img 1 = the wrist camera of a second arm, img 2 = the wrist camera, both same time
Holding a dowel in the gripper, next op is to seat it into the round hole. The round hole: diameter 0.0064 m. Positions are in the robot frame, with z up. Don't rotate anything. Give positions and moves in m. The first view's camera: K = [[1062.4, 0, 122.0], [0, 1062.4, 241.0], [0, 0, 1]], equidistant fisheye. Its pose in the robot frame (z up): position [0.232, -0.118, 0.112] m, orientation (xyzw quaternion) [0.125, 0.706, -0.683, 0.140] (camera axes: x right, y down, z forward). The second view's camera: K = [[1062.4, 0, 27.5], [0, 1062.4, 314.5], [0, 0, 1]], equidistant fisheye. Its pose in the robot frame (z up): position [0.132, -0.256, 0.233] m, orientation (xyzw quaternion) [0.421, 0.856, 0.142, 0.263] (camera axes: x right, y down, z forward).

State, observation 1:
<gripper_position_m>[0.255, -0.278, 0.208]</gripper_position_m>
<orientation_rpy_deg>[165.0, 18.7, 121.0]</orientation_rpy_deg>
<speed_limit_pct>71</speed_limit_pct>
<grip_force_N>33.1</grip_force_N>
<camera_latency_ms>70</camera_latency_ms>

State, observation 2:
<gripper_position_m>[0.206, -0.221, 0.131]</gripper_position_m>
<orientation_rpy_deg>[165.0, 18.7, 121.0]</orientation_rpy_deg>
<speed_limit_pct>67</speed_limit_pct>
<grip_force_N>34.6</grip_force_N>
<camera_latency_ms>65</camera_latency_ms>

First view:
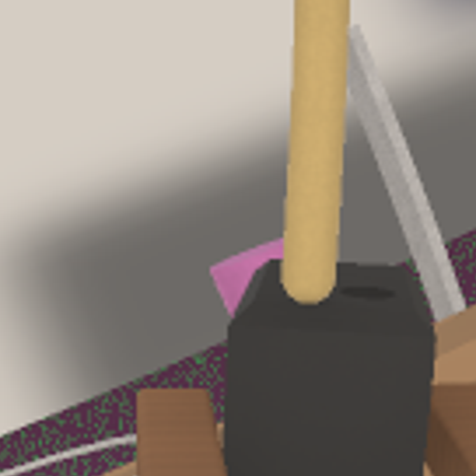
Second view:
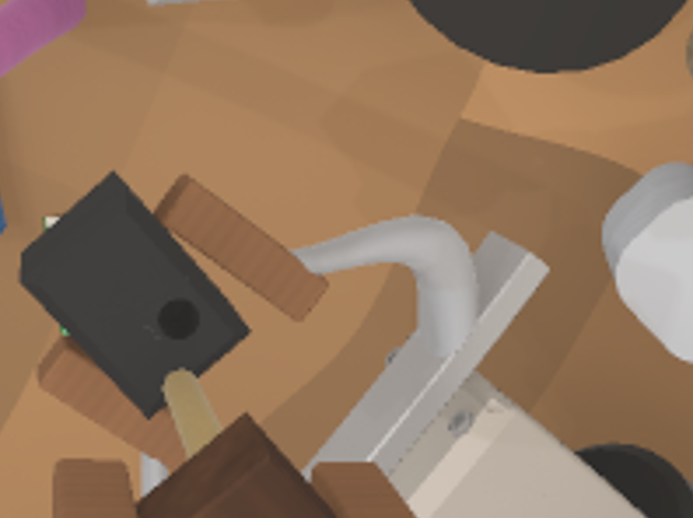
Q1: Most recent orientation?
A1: [165.0, 18.7, 121.0]

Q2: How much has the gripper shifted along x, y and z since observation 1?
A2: [-0.049, 0.057, -0.077]

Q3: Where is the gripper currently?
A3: [0.206, -0.221, 0.131]
